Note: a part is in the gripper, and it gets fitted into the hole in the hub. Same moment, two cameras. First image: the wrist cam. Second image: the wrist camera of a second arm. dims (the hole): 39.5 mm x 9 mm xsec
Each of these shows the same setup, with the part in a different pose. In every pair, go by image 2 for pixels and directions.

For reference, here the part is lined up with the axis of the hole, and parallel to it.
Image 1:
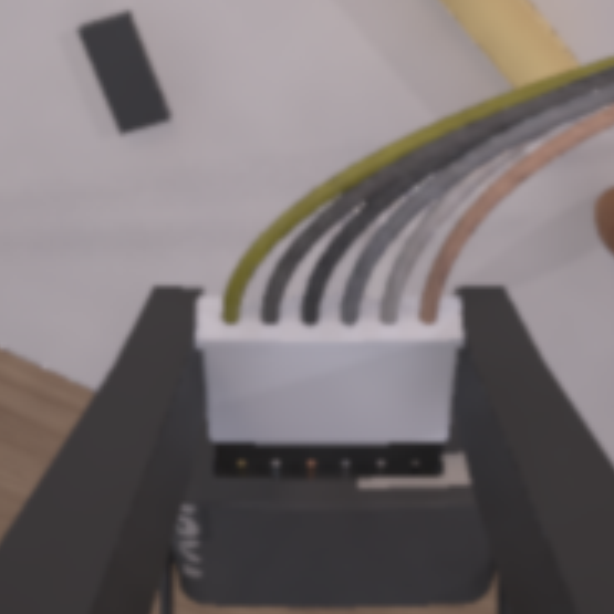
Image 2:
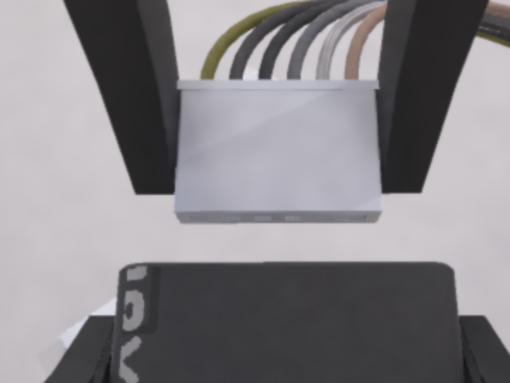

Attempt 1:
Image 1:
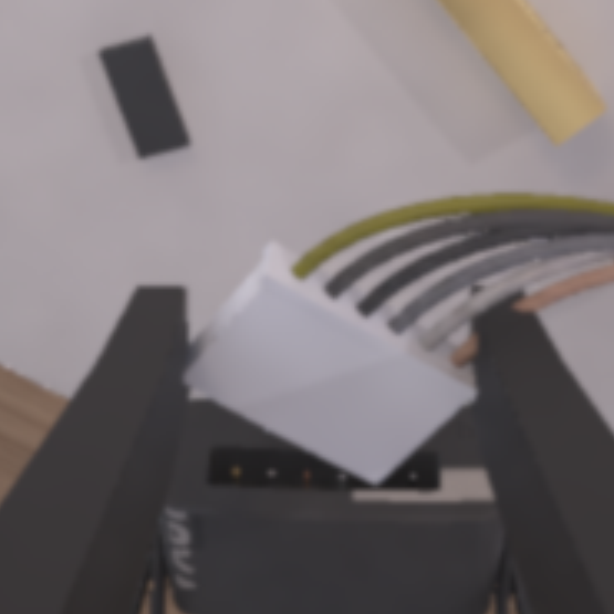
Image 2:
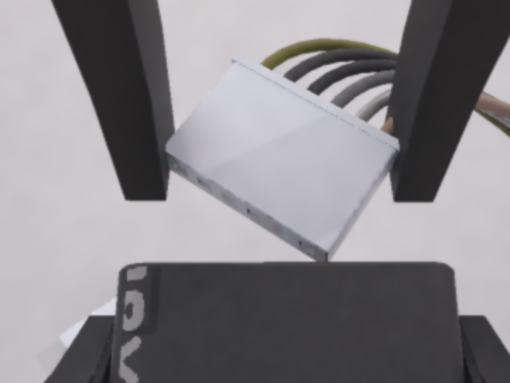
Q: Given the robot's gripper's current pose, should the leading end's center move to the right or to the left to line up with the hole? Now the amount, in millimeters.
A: right, 7 mm

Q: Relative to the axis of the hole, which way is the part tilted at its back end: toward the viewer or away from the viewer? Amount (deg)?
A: away, 5°

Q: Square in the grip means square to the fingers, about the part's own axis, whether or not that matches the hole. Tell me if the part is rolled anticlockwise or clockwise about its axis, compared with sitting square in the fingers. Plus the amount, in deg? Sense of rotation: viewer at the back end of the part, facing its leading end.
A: clockwise, 5°

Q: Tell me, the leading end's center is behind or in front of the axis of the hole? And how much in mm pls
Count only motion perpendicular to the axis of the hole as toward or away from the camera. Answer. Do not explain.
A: behind, 1 mm

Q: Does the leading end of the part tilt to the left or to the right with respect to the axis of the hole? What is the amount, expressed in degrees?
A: left, 34°
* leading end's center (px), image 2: [241, 207]
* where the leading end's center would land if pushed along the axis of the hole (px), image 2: [240, 273]

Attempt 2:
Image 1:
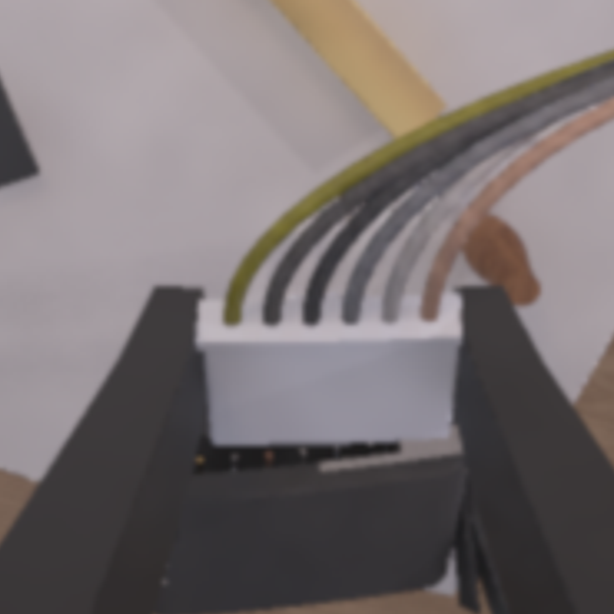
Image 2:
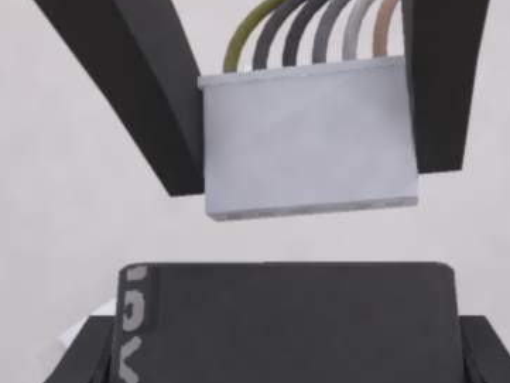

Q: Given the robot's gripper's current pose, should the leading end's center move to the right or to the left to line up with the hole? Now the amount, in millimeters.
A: left, 6 mm

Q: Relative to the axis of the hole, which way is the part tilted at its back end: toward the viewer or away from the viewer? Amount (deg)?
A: toward, 4°

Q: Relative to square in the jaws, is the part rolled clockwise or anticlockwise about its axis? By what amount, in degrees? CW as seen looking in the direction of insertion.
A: anticlockwise, 2°

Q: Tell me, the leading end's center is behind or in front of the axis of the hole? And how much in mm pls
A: in front, 5 mm

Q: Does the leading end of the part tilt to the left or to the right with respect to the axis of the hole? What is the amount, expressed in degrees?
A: right, 3°
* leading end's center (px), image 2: [312, 210]
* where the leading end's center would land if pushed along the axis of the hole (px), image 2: [313, 267]

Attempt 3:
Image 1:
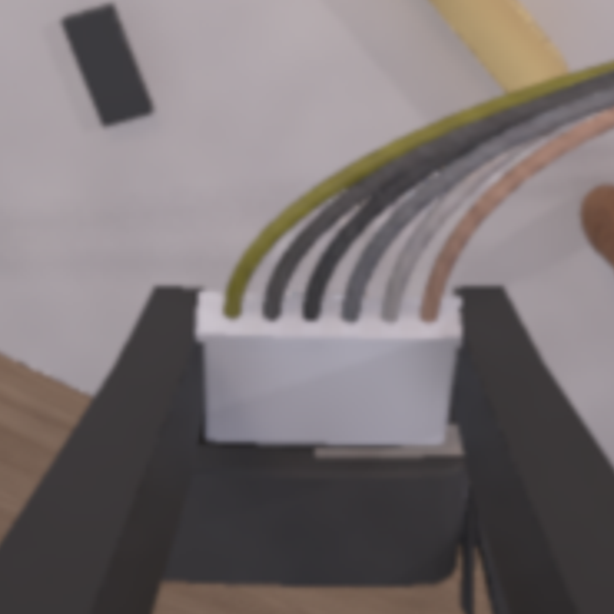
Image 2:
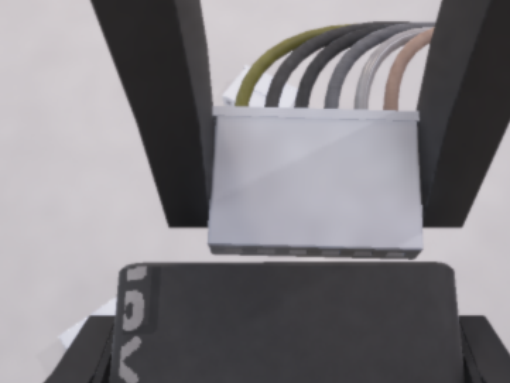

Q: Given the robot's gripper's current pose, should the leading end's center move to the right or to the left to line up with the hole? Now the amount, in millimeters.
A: left, 7 mm

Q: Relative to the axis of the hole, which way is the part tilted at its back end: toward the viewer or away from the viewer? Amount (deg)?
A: away, 1°

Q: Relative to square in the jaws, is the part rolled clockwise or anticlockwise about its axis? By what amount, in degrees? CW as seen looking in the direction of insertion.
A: 0°

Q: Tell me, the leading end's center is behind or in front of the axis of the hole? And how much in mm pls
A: in front, 2 mm

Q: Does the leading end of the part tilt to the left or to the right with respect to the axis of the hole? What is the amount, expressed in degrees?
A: left, 2°
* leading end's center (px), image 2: [314, 252]
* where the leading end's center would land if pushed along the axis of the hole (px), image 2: [314, 269]

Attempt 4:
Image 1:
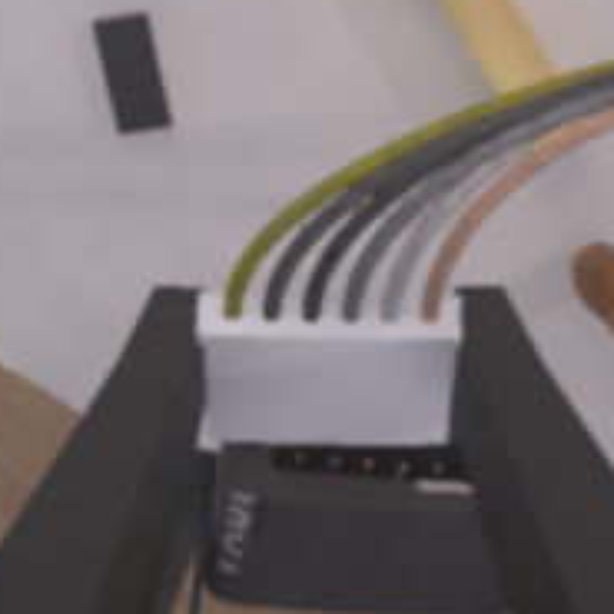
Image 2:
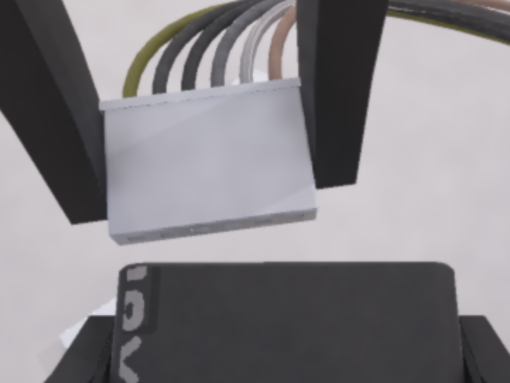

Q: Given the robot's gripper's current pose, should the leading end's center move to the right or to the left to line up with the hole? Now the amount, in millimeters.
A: right, 12 mm

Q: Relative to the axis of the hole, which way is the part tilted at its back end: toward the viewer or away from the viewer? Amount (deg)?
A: 0°

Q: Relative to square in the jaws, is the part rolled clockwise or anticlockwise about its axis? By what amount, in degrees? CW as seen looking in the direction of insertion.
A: clockwise, 1°

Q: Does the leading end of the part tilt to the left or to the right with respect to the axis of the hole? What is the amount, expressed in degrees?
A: right, 7°
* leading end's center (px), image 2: [216, 228]
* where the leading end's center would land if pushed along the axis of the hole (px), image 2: [214, 272]

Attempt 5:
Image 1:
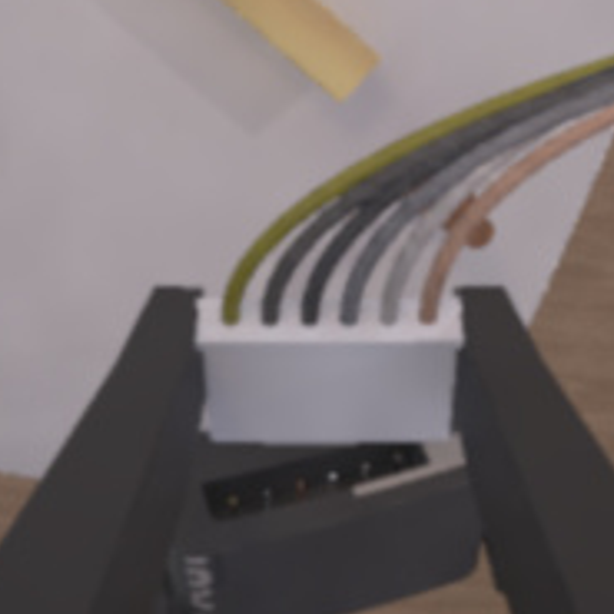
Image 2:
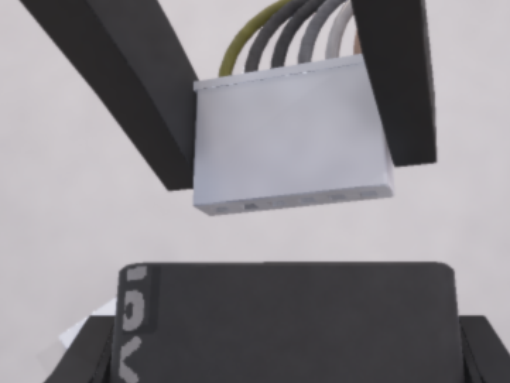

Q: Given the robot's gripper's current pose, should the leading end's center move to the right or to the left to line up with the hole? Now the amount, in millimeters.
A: left, 3 mm

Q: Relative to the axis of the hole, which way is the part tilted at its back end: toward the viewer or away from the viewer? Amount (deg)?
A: 0°

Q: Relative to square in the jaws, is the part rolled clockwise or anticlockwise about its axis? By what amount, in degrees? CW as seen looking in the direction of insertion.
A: 0°

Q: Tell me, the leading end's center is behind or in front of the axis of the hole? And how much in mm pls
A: behind, 1 mm

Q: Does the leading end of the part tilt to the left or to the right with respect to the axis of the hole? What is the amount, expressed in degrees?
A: 0°
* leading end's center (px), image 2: [292, 201]
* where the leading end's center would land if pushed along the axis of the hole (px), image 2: [292, 272]
